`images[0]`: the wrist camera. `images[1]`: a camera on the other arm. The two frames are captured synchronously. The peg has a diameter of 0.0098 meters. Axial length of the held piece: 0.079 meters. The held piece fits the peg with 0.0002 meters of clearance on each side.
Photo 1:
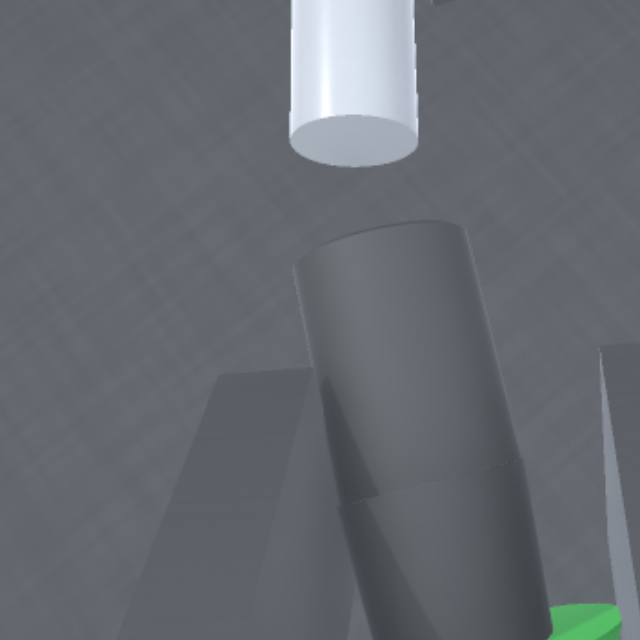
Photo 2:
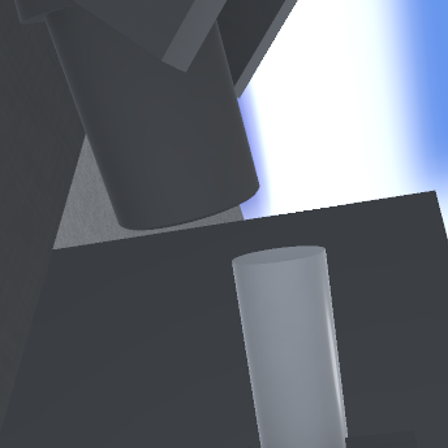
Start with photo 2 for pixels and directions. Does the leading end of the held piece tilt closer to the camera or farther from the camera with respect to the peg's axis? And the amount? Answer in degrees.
9.0° farther
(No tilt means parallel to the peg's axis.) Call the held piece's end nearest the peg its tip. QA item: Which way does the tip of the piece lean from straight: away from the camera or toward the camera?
The tip leans 9.0° away from the camera.
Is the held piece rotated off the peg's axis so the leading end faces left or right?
Right
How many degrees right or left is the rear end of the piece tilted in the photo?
7.0° left.
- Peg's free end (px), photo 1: [355, 142]
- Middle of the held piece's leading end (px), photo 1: [380, 248]
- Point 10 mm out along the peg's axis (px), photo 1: [356, 266]
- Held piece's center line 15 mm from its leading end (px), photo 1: [419, 426]
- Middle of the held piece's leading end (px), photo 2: [190, 205]
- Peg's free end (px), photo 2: [278, 254]
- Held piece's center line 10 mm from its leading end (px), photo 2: [159, 105]
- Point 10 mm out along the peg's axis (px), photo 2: [265, 156]
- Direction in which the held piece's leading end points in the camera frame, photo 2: [0.21, 0.88, 0.42]
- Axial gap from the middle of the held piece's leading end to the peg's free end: 6.1 mm
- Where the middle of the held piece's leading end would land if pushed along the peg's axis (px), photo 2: [200, 264]
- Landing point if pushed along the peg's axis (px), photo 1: [379, 180]
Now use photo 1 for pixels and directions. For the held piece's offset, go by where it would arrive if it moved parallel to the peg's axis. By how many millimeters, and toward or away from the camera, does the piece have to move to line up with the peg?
8.0 mm toward the camera.
